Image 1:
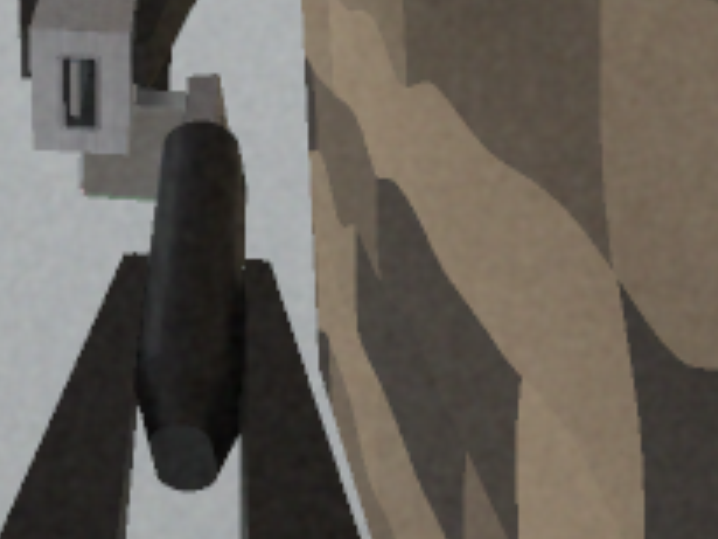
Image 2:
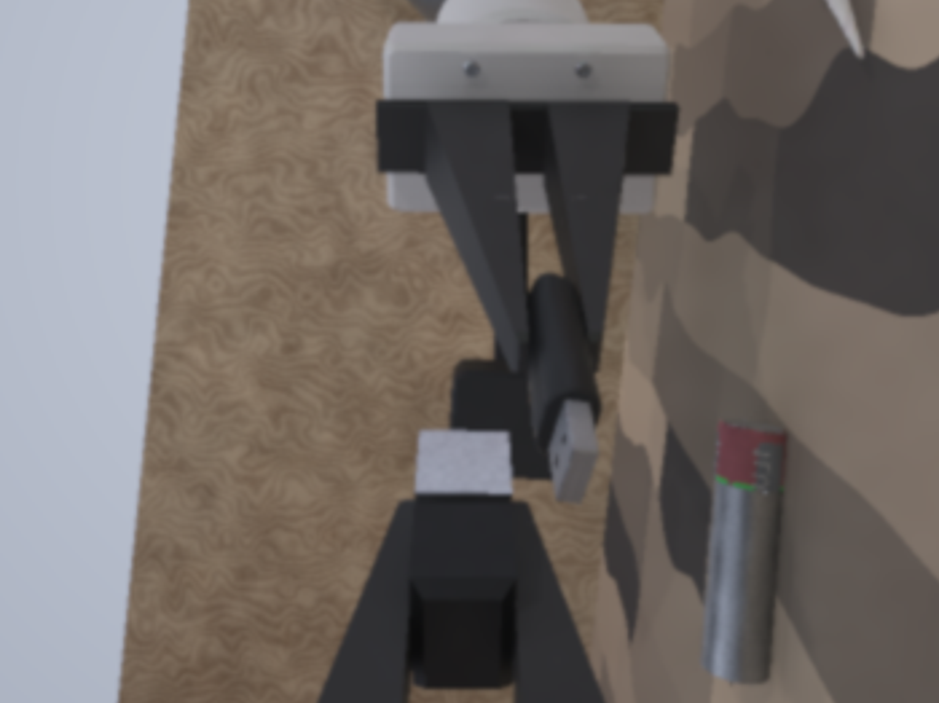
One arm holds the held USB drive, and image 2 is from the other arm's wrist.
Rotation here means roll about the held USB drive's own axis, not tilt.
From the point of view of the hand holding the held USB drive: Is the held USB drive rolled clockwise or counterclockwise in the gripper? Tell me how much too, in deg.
Counterclockwise, 11°
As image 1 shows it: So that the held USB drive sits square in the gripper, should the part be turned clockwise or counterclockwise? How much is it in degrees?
Clockwise, 11°
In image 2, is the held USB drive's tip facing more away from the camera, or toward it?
Toward
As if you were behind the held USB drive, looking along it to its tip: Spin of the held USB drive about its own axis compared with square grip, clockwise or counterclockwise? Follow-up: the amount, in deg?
Counterclockwise, 11°
